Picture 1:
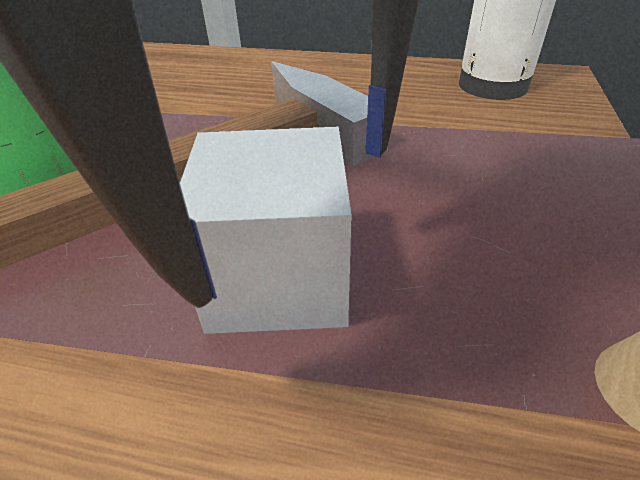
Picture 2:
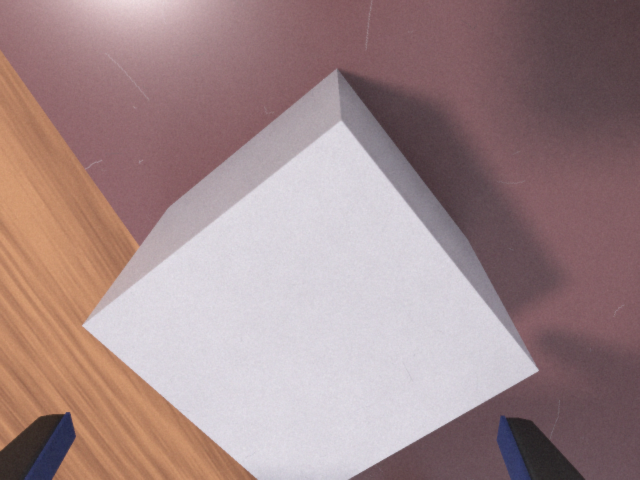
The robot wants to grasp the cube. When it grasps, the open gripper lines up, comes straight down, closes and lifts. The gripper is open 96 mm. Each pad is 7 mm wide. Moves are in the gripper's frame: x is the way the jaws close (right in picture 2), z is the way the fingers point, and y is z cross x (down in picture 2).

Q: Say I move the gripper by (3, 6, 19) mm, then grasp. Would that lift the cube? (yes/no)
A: no
